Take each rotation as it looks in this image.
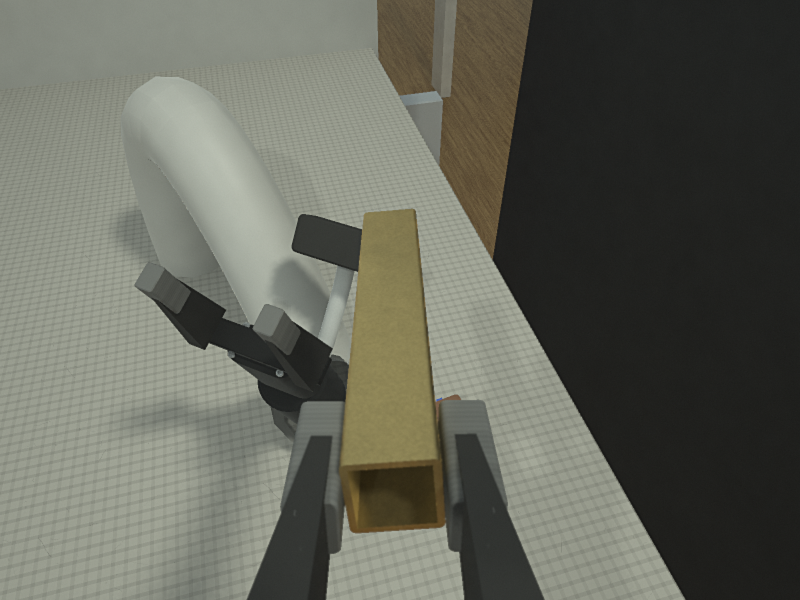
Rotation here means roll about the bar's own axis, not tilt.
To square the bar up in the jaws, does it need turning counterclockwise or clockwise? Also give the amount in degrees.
5° clockwise
